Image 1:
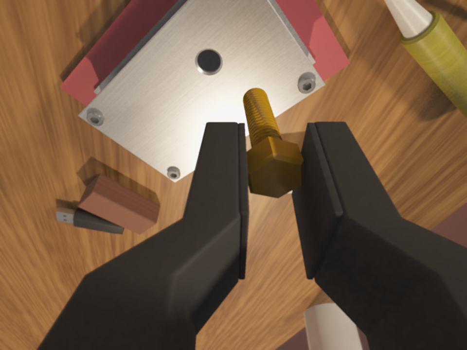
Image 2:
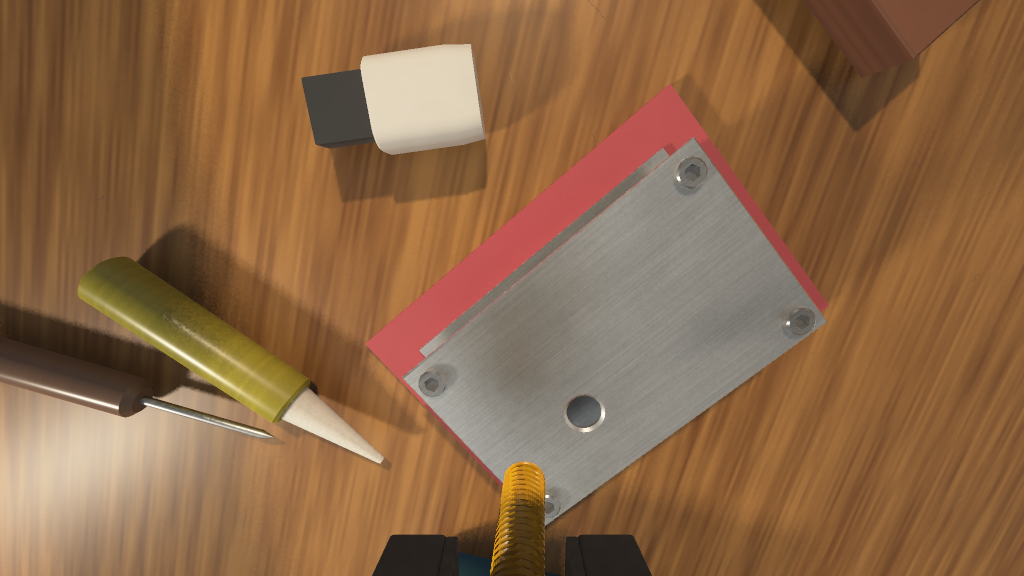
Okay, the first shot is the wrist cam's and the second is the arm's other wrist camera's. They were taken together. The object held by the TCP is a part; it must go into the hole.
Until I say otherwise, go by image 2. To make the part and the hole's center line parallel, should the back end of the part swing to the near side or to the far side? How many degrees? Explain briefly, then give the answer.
Tip at (524, 478)
20 mm back along its center line: (517, 569)
If it were straight, that would be at (528, 565)
The difference has a component of 1.9 px to the far side
At about 5.91 px/mm, that's 1.9 / 5.91 = 0.3 mm
Its back end leans asin(0.3 / 20) = 1° that way, so its tip points to the near side
Final answer: 1 deg to the near side
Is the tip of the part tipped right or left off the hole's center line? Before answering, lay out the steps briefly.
Tip at (524, 478)
20 mm back along its center line: (517, 569)
If it were straight, that would be at (528, 565)
The difference has a component of 11.6 px left
At about 6.87 px/mm, that's 11.6 / 6.87 = 1.7 mm
Its back end leans asin(1.7 / 20) = 5° that way, so its tip points right
Final answer: right
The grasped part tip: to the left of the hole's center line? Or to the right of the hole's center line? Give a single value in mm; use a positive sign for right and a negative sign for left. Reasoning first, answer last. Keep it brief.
Tip at (524, 478), hole at (584, 413)
Gap along the axis ≈ 25.2 mm
Pushed straight in, it lands at (521, 414)
Its miss has a component of 61.7 px left
Scale that way ≈ 4.04 px/mm
Offset = 61.7 / 4.04 = 15.3 mm
Final answer: -15.3
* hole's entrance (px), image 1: (208, 62)
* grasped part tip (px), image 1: (254, 98)
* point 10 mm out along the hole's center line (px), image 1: (207, 75)
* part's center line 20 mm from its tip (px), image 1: (265, 138)
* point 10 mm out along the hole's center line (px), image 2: (591, 434)
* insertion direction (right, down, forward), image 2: [0.00, -0.20, 0.98]
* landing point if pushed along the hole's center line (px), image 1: (251, 61)
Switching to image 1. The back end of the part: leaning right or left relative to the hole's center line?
right
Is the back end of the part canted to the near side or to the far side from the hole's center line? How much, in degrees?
2 deg to the near side
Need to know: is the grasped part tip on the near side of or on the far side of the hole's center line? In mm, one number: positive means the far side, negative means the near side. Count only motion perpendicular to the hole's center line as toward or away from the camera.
-0.6
